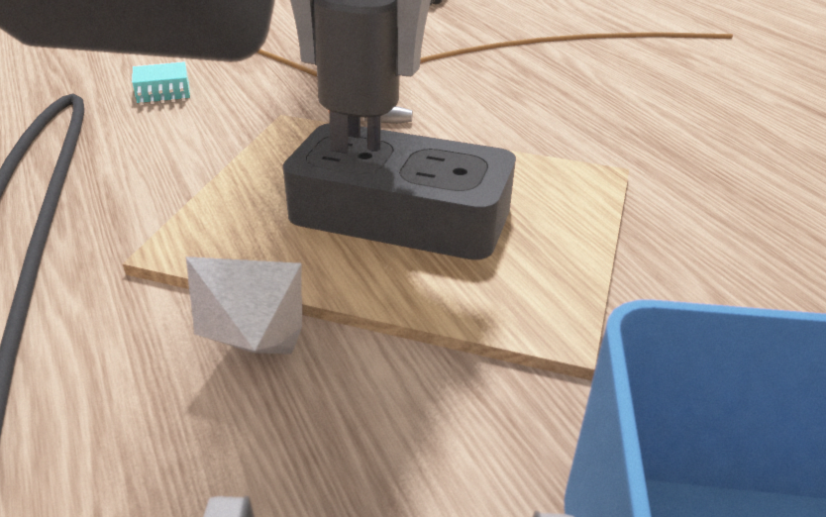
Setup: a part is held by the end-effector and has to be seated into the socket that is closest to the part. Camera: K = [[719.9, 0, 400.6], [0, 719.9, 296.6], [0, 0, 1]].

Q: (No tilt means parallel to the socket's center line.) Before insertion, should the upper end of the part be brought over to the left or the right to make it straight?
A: left

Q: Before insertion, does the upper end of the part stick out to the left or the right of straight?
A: right

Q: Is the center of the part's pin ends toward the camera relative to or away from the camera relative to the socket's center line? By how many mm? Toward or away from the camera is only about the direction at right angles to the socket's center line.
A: Toward, 4 mm

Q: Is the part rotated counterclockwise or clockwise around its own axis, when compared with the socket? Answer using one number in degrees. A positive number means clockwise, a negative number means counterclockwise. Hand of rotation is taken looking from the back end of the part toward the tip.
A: -1

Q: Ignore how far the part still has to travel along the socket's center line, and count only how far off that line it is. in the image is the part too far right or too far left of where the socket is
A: too far right
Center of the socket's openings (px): (350, 153)
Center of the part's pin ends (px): (358, 146)
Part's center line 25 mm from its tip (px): (358, 80)
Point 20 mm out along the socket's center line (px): (348, 102)
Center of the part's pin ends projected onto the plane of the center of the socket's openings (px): (359, 158)
